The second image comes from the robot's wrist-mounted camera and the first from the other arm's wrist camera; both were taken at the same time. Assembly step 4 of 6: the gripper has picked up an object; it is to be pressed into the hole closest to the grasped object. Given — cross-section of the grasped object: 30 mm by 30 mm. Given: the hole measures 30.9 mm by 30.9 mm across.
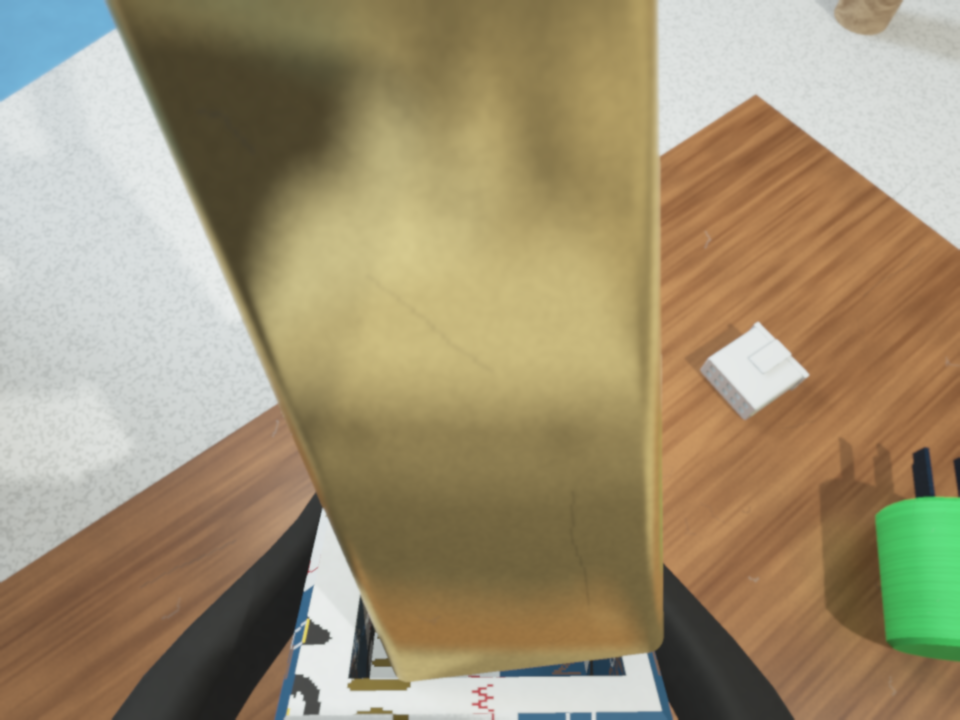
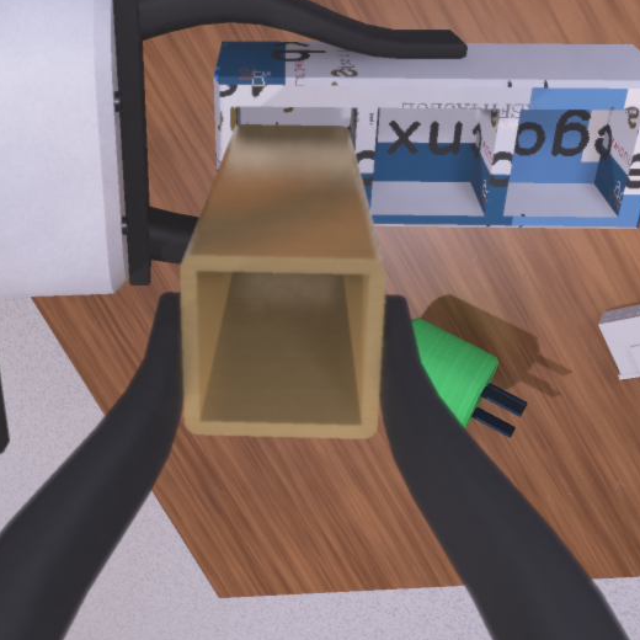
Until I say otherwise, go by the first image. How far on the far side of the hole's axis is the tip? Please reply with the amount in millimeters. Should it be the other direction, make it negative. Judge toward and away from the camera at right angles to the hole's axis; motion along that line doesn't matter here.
-0.8
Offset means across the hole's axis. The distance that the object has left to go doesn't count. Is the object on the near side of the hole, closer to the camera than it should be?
Yes
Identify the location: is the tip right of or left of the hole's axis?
Right
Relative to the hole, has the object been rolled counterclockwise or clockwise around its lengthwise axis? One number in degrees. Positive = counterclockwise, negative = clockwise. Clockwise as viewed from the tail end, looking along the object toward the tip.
0
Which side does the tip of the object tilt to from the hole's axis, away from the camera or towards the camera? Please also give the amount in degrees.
Away, 2°
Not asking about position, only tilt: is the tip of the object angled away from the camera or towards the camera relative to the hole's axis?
Away
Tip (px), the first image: (517, 555)
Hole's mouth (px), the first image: (483, 564)
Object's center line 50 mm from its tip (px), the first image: (439, 167)
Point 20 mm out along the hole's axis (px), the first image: (490, 447)
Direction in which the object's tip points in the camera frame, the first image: [0.16, 0.81, 0.57]
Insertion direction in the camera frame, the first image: [-0.04, 0.83, 0.55]
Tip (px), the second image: (290, 181)
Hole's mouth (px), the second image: (295, 162)
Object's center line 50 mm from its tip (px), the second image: (287, 247)
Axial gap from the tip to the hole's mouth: 3.3 mm
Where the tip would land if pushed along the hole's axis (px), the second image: (290, 175)
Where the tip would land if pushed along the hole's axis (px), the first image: (515, 572)
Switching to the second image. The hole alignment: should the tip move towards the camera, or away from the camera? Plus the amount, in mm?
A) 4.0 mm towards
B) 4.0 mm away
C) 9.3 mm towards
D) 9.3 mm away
A
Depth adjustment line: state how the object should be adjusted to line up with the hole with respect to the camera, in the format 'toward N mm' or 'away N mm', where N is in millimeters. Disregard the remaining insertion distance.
toward 4.0 mm
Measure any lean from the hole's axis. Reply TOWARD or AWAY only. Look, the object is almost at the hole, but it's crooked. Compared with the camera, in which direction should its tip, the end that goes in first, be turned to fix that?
TOWARD
